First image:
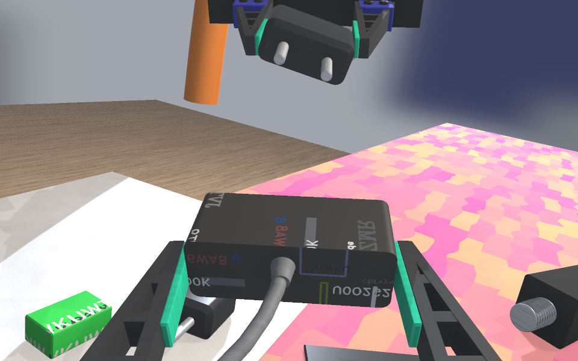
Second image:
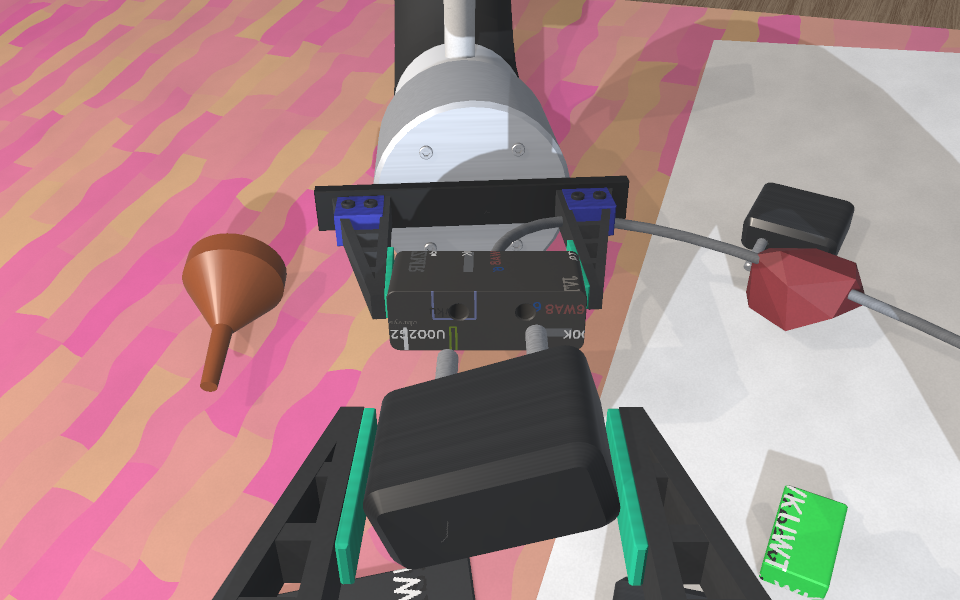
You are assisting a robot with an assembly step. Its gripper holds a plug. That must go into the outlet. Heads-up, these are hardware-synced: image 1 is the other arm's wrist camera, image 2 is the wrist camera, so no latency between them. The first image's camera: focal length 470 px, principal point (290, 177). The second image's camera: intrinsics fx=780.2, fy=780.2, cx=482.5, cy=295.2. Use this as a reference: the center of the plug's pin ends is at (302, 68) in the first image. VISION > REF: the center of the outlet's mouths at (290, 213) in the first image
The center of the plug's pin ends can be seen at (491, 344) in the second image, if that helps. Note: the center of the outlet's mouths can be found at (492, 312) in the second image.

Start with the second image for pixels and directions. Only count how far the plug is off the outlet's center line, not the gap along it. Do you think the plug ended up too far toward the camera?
Yes
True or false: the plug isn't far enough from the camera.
True
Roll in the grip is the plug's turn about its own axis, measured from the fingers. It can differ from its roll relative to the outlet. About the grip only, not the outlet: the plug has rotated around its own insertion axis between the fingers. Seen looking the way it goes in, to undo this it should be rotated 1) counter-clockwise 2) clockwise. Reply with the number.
2
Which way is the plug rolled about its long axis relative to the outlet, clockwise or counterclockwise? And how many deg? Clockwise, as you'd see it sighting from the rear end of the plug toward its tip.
counterclockwise, 18°
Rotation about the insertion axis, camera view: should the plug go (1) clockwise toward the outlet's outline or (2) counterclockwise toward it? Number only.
1
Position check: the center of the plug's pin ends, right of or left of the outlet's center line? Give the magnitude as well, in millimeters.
0 mm
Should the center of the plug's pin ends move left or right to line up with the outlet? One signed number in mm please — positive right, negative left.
0
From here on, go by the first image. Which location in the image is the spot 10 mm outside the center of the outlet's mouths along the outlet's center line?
(292, 195)
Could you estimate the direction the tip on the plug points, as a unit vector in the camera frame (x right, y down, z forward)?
[-0.08, 0.53, -0.85]
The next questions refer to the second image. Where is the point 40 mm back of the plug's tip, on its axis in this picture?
(491, 487)
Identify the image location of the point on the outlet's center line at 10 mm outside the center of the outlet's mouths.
(492, 331)
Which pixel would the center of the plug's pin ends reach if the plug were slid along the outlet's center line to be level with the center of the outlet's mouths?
(491, 223)
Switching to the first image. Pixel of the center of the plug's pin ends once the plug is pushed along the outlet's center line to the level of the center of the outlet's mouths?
(290, 133)
